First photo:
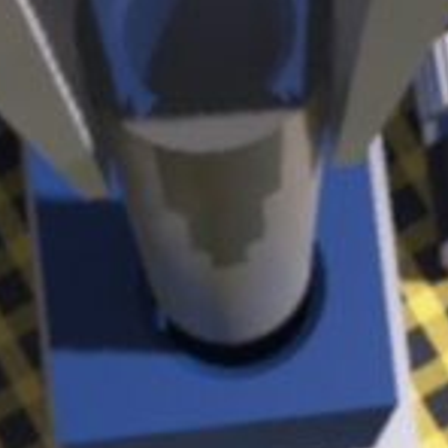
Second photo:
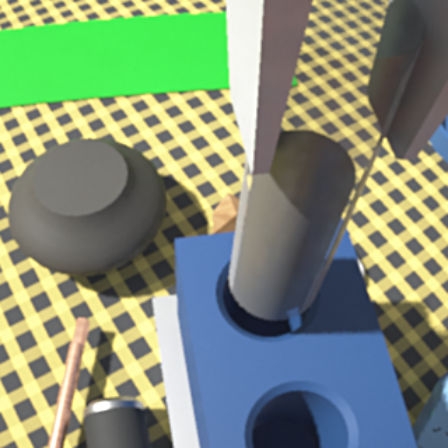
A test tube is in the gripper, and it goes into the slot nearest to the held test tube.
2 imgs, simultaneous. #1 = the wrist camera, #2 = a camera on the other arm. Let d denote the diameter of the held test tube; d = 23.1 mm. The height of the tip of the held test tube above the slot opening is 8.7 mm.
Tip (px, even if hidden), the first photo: (228, 264)
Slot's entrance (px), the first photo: (231, 284)
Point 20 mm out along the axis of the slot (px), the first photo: (227, 248)
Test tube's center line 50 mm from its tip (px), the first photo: (217, 146)
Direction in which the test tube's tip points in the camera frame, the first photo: [0.08, 0.07, 0.99]
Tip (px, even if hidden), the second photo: (273, 280)
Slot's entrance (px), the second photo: (268, 292)
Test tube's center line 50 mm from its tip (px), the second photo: (309, 153)
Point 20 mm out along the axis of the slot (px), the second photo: (279, 256)
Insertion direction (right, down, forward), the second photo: [-0.05, 0.57, 0.82]
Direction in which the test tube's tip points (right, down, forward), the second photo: [-0.05, 0.57, 0.82]
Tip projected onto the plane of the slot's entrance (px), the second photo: (269, 295)
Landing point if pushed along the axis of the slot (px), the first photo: (230, 279)
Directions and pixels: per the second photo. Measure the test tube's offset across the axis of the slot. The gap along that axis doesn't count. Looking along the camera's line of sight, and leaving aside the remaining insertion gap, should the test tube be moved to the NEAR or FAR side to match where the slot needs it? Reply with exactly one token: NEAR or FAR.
FAR
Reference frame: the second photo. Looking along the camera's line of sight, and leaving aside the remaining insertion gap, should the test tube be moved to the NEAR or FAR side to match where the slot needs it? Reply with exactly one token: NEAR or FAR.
FAR
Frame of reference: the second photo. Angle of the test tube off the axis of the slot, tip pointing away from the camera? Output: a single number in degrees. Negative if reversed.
0.0
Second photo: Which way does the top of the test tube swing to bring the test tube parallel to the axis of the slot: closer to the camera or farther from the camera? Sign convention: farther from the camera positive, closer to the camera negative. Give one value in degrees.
0.0
